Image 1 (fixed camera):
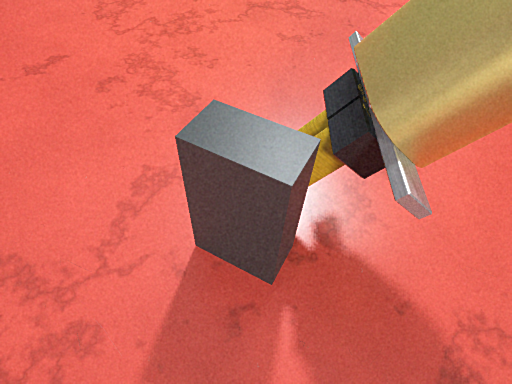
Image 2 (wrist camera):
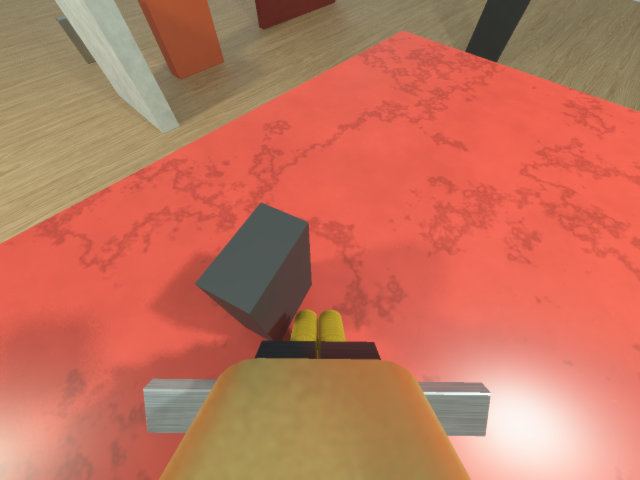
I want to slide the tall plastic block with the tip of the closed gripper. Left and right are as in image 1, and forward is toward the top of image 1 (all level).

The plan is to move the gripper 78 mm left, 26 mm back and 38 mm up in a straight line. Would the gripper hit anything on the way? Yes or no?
Yes
